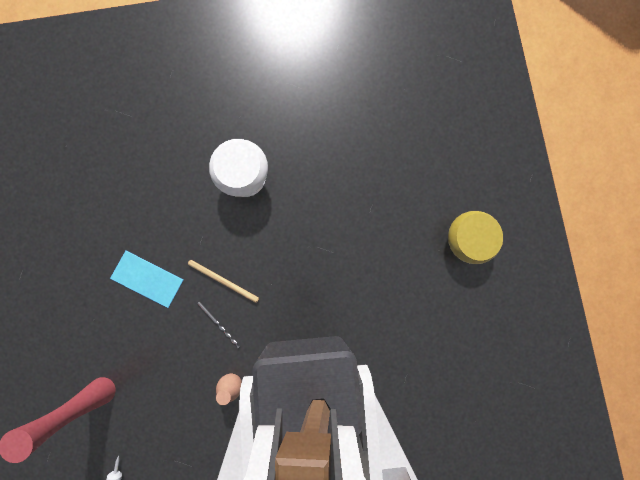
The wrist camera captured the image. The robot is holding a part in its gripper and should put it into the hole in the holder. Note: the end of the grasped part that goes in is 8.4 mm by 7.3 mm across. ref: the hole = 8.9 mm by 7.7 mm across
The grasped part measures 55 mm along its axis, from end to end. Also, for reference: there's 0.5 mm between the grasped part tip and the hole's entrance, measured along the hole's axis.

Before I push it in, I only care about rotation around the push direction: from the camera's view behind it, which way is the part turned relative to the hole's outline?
Clockwise

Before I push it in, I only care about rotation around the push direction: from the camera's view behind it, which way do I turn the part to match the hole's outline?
Counterclockwise

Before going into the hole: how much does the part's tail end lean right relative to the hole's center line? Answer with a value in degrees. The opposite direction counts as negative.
-6.0

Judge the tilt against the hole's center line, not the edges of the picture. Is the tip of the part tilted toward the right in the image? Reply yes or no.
yes

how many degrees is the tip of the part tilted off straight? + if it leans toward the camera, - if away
-2.9°

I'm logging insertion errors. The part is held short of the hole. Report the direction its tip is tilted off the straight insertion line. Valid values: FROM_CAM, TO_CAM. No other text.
FROM_CAM

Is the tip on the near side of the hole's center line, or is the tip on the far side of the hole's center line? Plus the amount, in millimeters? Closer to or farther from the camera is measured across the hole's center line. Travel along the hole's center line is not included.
0 mm
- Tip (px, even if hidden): (318, 410)
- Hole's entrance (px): (318, 409)
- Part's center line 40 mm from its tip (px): (307, 458)
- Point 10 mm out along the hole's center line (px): (320, 420)
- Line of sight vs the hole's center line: 18.5°
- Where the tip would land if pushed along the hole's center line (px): (318, 409)
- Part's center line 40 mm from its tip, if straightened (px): (325, 465)
